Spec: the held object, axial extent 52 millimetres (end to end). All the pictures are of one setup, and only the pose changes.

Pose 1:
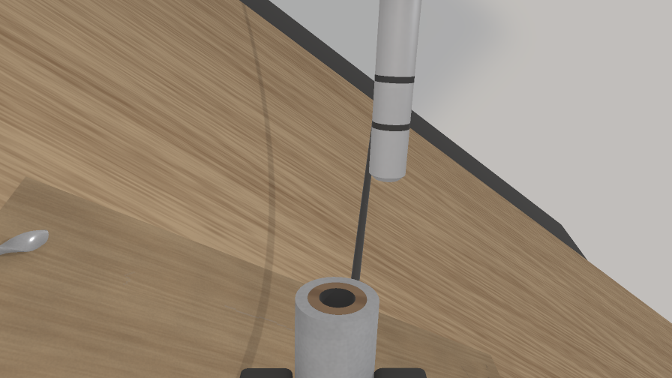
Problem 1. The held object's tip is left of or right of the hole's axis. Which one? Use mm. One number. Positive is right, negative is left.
7.9

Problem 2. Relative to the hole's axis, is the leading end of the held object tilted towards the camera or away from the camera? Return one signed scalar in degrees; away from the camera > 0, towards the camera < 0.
2.9

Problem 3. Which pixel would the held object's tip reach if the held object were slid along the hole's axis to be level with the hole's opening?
[377, 301]

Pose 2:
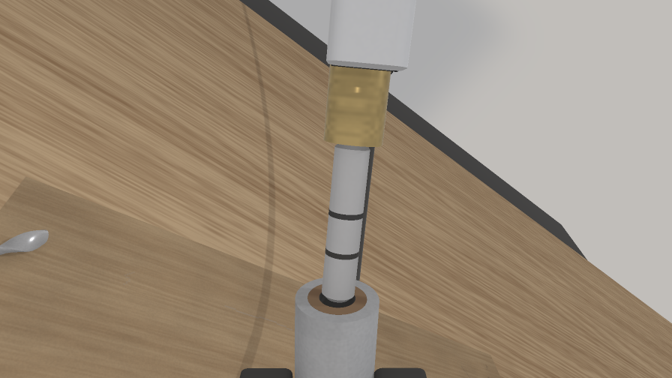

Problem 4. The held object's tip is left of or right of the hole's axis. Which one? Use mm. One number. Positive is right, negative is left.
0.0

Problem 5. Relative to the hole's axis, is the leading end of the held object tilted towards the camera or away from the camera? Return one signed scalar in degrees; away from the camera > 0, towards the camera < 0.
-4.7

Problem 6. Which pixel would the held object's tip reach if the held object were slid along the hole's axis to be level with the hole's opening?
[337, 298]

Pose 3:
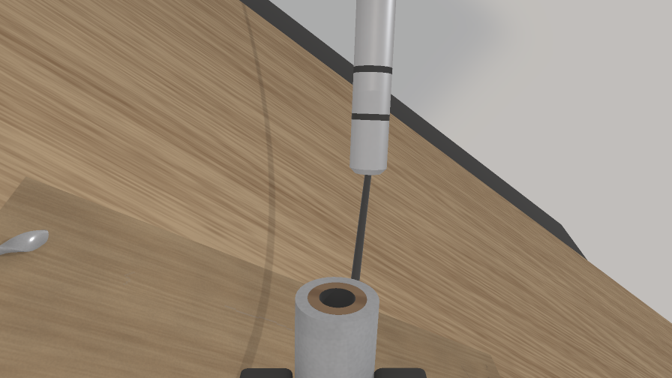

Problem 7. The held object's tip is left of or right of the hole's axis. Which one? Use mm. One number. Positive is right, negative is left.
4.5

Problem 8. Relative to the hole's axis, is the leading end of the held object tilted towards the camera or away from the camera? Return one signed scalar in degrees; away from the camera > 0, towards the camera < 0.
-7.3

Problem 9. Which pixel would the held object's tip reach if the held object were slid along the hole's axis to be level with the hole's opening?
[360, 304]

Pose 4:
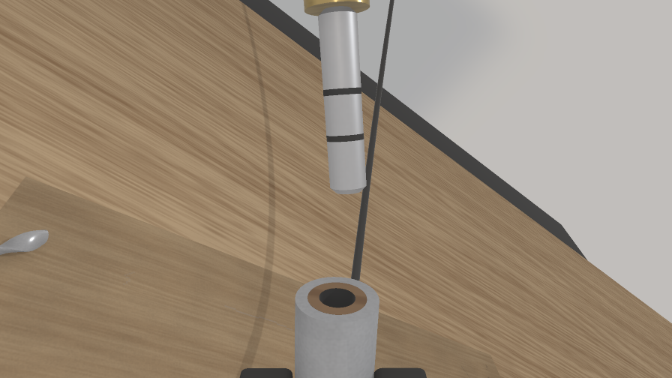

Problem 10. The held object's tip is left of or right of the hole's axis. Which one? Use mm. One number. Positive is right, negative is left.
1.3

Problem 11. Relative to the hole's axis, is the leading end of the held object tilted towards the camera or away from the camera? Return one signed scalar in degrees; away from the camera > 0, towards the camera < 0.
-5.6

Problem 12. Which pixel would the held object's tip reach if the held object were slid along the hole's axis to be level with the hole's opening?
[343, 303]

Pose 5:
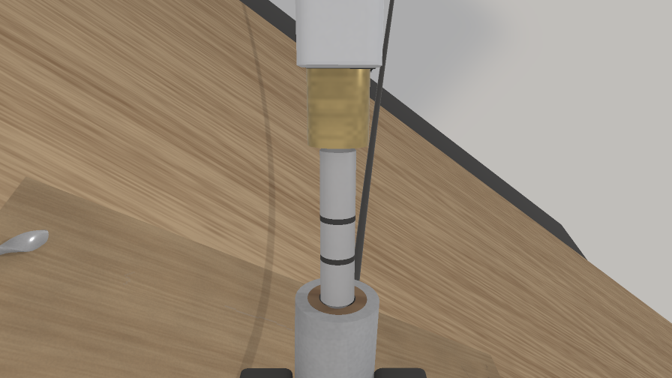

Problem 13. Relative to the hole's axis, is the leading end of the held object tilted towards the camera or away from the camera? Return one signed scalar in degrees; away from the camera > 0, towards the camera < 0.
-3.5

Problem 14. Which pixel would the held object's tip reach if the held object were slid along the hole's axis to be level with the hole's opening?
[337, 304]

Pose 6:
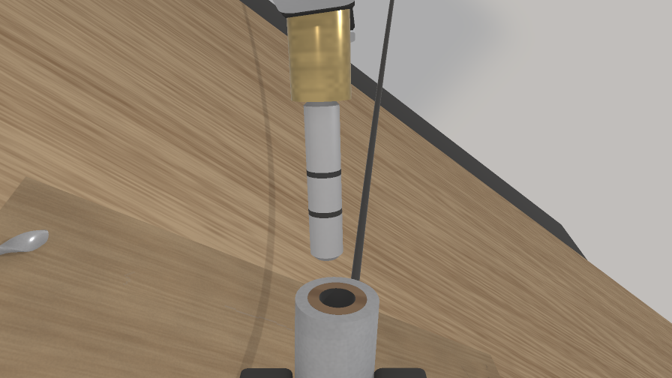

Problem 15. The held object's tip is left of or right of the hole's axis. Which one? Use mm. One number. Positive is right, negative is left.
-2.3

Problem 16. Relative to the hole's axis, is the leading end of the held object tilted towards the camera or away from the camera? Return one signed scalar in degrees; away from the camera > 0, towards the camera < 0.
-0.9

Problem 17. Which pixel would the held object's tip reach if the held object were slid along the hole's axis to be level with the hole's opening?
[325, 289]
